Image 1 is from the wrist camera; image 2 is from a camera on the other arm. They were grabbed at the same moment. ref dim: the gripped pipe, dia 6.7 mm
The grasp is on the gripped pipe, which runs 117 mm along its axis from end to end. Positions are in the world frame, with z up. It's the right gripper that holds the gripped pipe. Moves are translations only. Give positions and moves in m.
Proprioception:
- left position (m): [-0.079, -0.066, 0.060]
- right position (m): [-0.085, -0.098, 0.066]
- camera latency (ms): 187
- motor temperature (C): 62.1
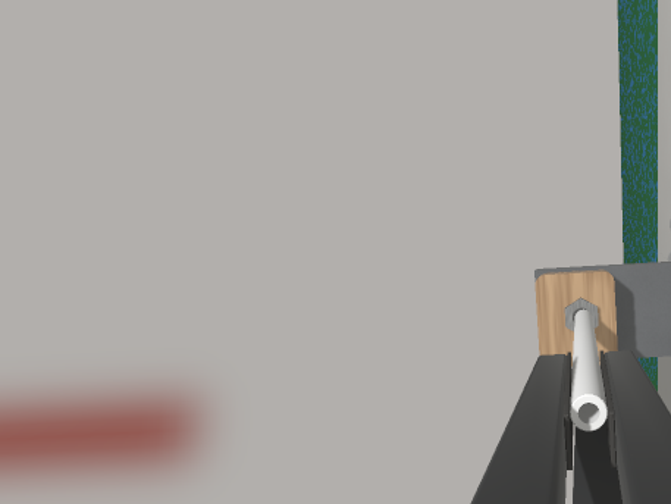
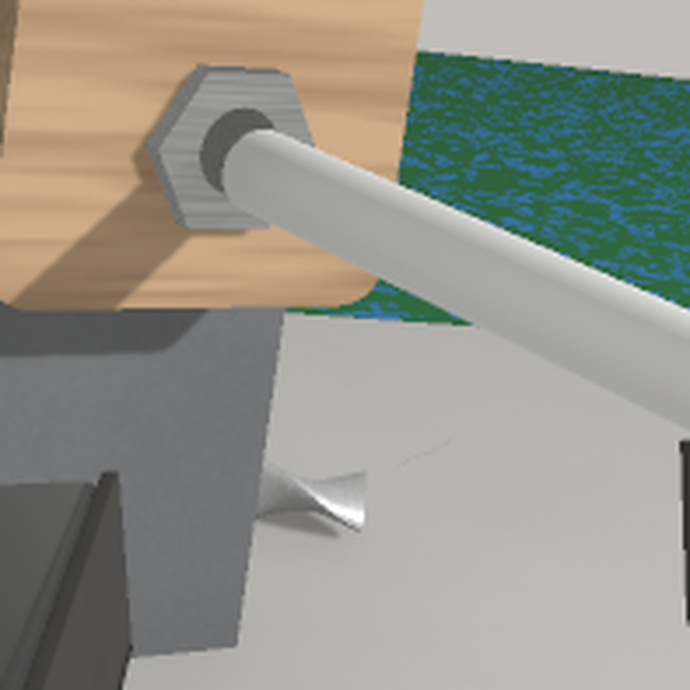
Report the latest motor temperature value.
62.1 C
